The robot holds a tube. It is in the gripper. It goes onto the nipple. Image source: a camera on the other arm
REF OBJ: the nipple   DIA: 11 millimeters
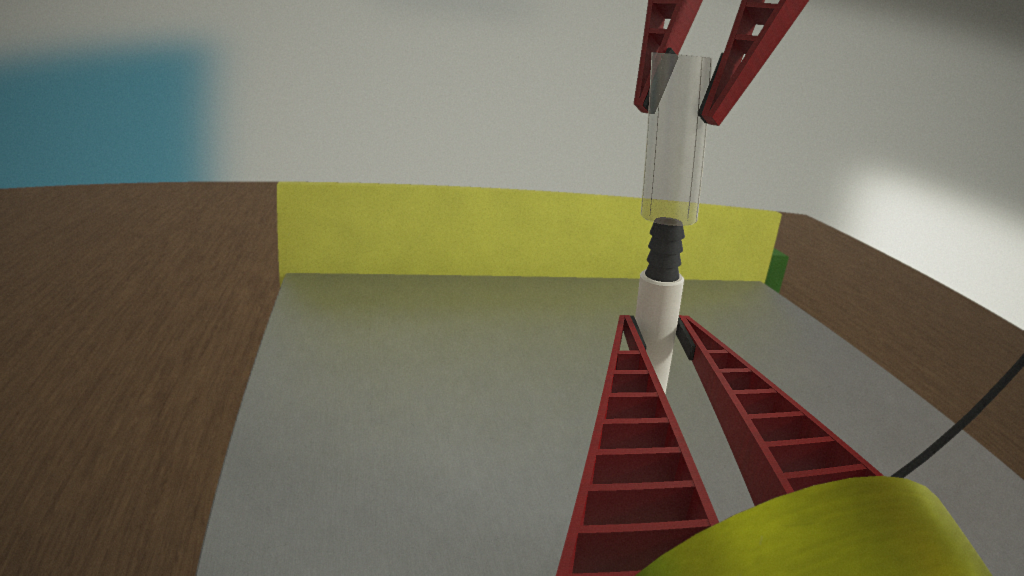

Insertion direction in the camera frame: [-0.01, 0.91, 0.41]
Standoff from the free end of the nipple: 2.5 mm
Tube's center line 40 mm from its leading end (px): (680, 79)
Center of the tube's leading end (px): (668, 217)
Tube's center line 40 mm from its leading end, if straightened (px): (680, 79)
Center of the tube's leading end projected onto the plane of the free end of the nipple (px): (667, 225)
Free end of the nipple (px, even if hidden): (668, 221)

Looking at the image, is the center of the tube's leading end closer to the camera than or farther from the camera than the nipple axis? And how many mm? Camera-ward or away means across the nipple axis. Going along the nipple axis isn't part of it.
Closer, 4.6 mm

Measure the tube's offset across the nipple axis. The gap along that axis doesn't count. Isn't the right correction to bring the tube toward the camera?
No
